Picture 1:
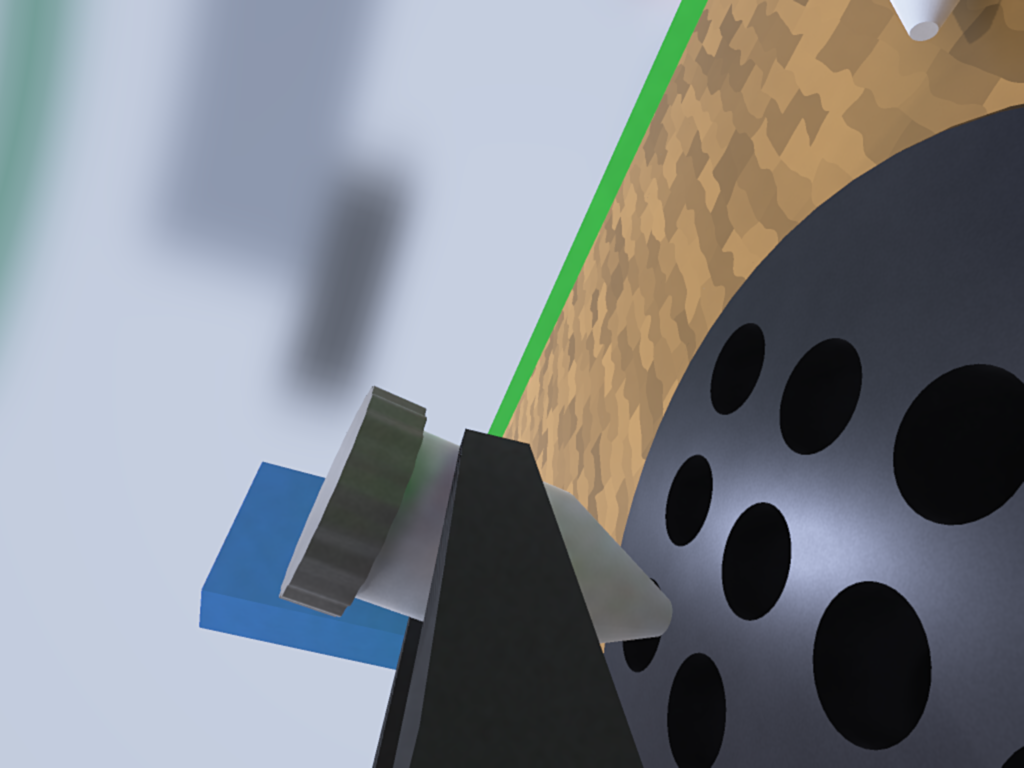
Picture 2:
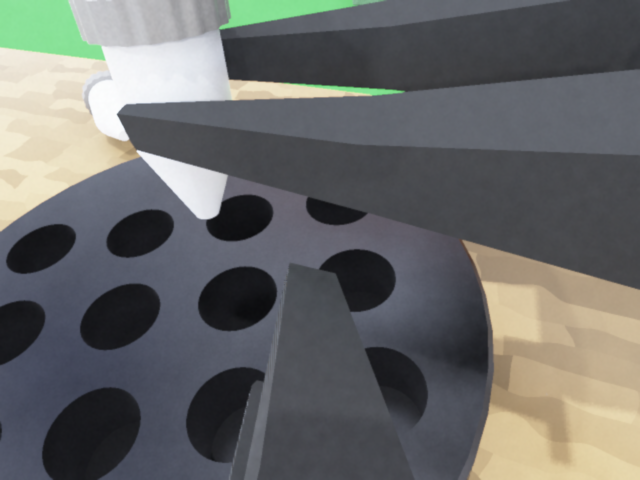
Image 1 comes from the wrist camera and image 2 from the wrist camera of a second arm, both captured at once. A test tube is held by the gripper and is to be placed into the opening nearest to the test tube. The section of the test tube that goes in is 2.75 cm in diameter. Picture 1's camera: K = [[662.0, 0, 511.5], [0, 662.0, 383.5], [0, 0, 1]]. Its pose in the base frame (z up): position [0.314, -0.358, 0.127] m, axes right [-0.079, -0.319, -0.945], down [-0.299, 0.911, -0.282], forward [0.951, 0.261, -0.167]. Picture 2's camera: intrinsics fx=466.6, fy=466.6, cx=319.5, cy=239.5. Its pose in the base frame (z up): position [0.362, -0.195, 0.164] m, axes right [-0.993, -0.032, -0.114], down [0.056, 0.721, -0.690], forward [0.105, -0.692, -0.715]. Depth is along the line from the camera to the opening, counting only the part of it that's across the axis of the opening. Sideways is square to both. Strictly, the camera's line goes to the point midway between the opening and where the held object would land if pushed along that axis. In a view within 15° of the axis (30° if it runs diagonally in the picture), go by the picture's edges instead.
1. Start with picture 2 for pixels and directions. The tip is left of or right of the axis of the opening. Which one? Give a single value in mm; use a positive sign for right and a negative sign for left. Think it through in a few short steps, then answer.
Tip at (207,212), opening at (237,296)
Gap along the axis ≈ 43.0 mm
Pushed straight in, it lands at (240,297)
Its miss has a component of 2.9 px right
Scale that way ≈ 2.75 px/mm
Offset = 2.9 / 2.75 = 1.1 mm
=> 1.1
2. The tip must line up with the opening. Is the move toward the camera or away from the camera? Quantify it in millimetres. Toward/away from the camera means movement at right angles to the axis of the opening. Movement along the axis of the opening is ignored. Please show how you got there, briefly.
Picture 2: tip at (207,212), opening at (237,296)
Picture 1: tip at (660,616), opening at (865,661)
Let g be the gap along the axis, d the offset away from picture 2's camera, and s the offset to the right in picture 2
s ≈ 1.0 mm
In picture 2 it looks 27.2 mm out along the axis: 0.65 g + 0.76 d = 27.2
In picture 1 it looks 1.0 mm across the axis (down is positive): -1.0 d + 0.1 s = 1.0
Solving: g = 42.9 mm, d = -0.9 mm
=> away, 0.9 mm
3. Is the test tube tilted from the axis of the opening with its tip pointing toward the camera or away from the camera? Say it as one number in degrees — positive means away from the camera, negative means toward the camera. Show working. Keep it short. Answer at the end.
If it were straight, the test tube would be seen about 51° from end-on
It's seen about 58° from end-on
Its tail end leans 58 - 51 = 7° away from the camera, so its tip points toward the camera
=> -7
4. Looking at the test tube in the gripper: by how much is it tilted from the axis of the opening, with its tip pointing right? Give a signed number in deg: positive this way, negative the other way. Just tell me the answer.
-6
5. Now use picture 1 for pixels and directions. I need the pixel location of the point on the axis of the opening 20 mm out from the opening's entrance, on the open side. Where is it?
(772,638)
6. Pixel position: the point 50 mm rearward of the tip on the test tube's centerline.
(398,514)
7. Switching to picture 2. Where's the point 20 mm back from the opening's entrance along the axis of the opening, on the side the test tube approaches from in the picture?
(223,261)
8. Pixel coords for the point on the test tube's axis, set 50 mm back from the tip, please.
(162,40)
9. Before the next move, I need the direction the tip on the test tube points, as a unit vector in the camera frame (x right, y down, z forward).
[0.07, 0.79, 0.60]
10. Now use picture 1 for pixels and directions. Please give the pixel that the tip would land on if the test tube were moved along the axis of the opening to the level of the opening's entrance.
(868,667)
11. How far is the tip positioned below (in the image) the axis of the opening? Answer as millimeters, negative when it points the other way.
1.0
